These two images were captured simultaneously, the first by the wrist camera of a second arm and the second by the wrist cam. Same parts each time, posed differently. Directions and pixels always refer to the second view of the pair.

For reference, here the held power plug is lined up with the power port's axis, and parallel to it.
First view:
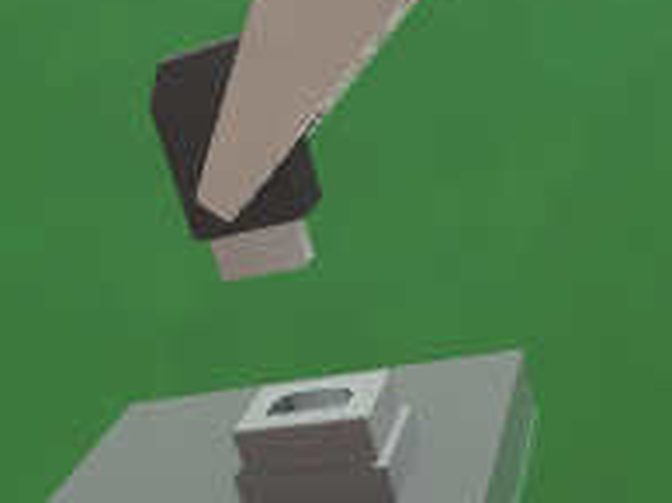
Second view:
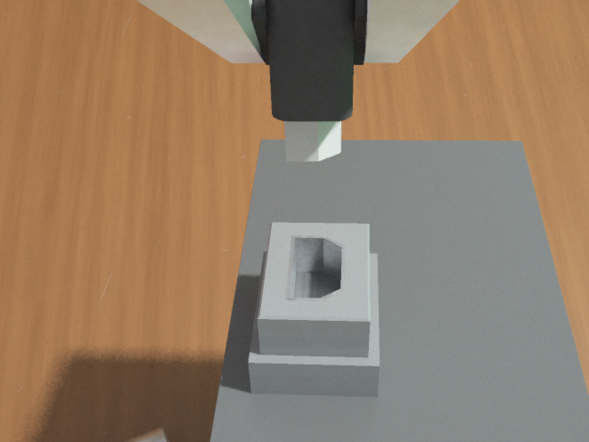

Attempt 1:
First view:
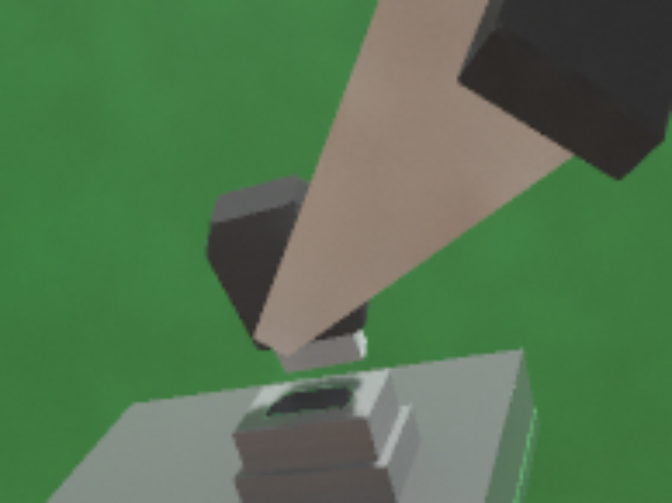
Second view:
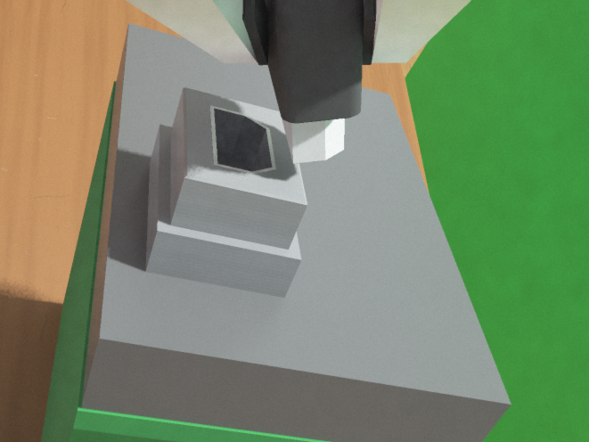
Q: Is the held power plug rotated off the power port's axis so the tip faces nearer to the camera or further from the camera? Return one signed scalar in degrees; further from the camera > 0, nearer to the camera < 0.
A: 6
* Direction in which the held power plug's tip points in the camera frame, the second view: [0.04, 0.72, 0.69]

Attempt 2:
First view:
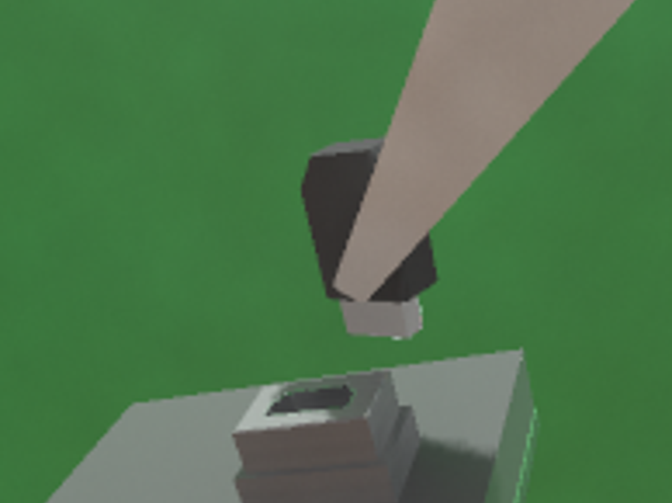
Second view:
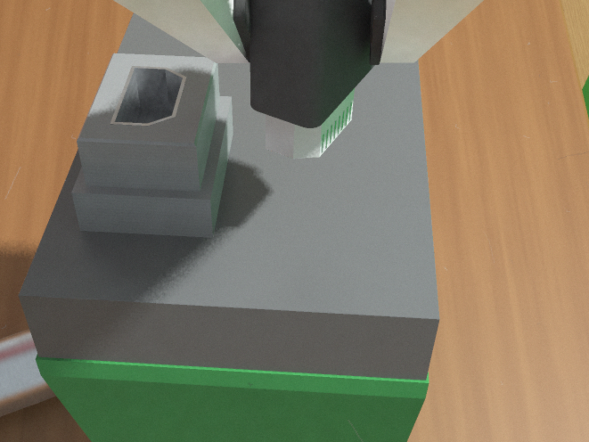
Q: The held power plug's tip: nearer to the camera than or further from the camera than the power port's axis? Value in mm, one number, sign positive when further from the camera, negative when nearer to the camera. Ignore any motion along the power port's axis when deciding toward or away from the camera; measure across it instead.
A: -14
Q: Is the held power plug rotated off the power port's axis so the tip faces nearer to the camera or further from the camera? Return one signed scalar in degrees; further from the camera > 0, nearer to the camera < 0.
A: 1
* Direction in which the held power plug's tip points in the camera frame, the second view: [-0.02, 0.66, 0.75]

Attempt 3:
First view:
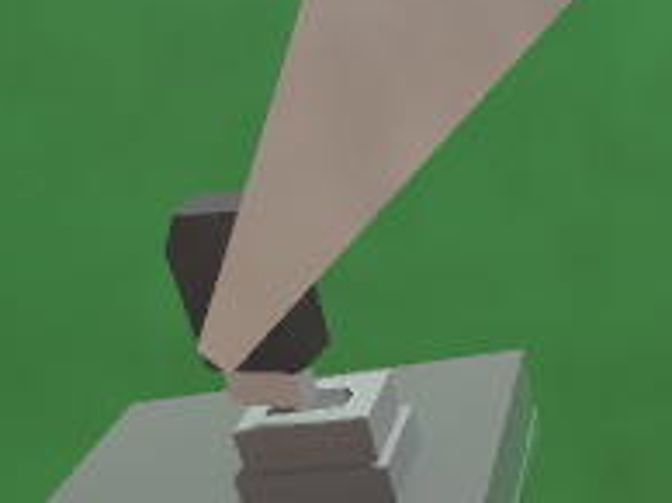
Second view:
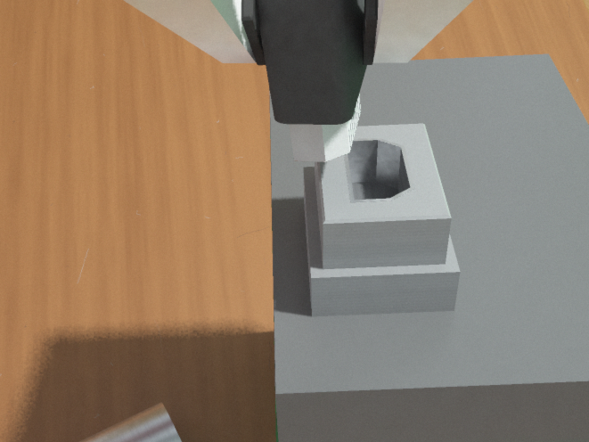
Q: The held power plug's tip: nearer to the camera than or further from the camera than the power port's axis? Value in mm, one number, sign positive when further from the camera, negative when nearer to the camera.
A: 2
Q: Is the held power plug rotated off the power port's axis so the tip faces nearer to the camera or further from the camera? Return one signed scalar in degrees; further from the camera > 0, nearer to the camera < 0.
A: 3
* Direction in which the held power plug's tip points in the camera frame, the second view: [0.13, 0.68, 0.72]

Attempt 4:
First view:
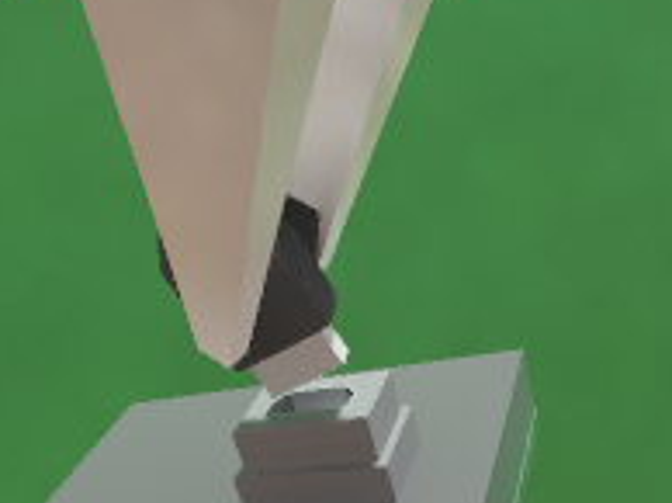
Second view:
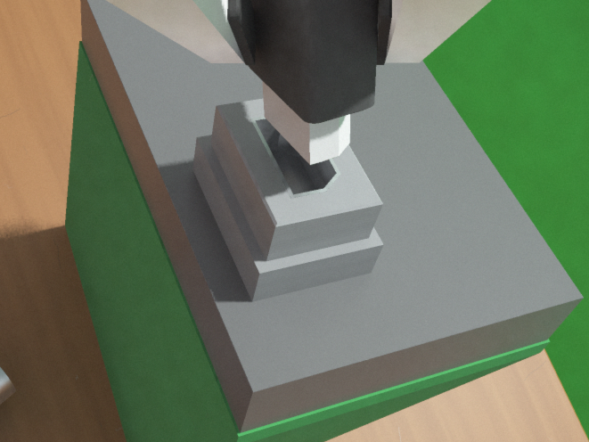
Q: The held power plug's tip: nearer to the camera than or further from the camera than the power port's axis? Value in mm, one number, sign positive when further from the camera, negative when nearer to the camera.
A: -2
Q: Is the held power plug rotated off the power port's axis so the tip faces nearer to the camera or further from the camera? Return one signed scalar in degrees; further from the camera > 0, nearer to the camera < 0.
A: -11
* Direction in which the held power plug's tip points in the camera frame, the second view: [0.04, 0.72, 0.69]
